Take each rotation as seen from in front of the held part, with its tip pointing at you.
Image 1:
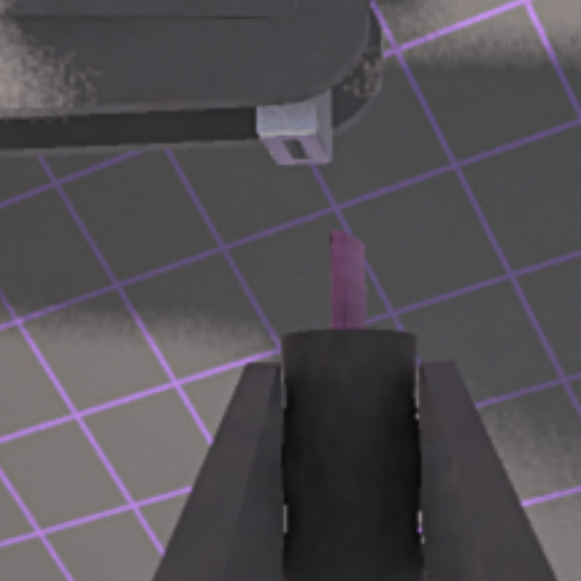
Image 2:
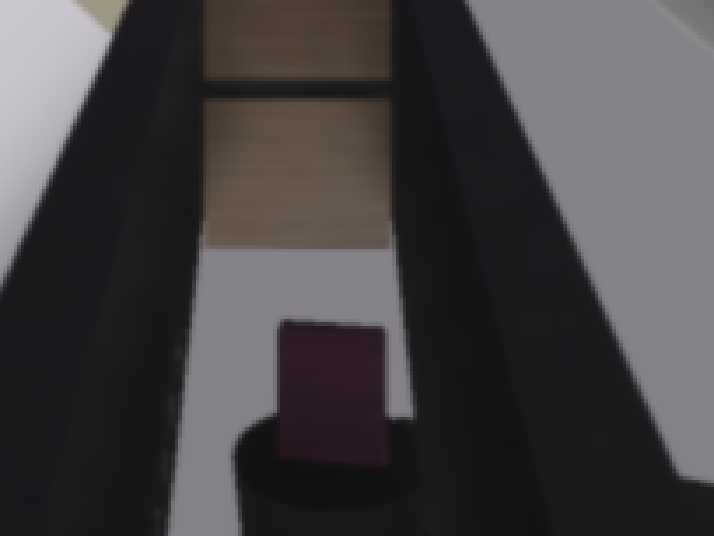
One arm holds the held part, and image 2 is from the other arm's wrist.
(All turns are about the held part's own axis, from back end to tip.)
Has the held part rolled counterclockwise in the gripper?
no
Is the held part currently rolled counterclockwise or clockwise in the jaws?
clockwise
